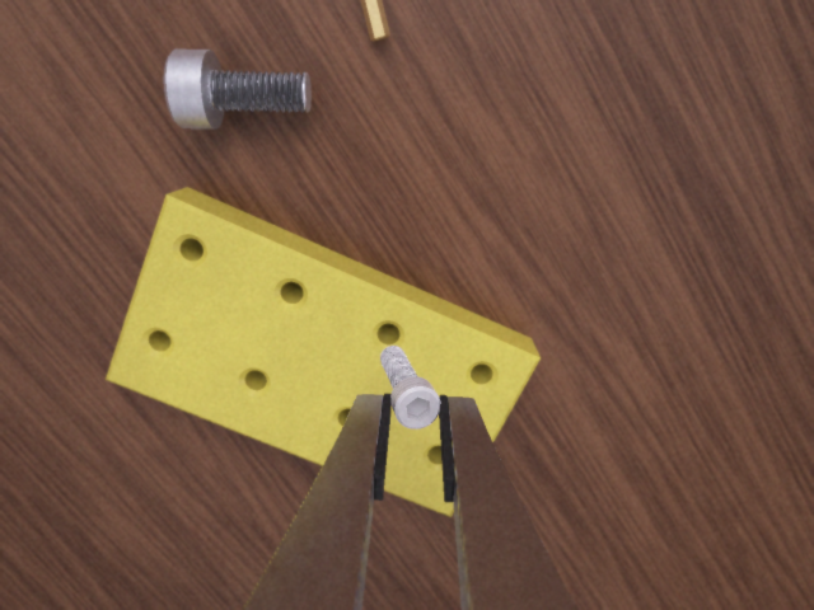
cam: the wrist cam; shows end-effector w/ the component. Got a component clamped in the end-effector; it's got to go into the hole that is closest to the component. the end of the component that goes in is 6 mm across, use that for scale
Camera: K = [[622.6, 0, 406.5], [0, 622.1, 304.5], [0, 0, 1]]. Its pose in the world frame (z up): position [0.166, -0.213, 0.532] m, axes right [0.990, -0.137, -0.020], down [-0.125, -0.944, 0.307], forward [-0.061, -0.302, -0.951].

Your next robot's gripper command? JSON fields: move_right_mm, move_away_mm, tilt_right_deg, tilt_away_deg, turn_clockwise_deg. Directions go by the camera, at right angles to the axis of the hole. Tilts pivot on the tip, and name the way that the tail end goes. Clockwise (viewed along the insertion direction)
{"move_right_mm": -1.6, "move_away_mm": 3.6, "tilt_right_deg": -13, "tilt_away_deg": 1, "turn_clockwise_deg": 0}
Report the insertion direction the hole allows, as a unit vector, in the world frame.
[0.00, 0.00, -1.00]
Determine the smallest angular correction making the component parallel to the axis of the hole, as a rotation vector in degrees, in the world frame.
[-2, -13, 0]
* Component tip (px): x=392, y=356
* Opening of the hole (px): x=388, y=336
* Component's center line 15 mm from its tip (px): x=405, y=383
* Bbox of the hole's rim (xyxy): [376, 325, 399, 346]
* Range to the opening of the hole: 17.0 cm
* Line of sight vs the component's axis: 25°
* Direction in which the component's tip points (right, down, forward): [-0.21, -0.30, 0.93]
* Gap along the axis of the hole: 22.7 mm
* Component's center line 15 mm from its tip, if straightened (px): x=389, y=384
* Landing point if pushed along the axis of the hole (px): x=395, y=324
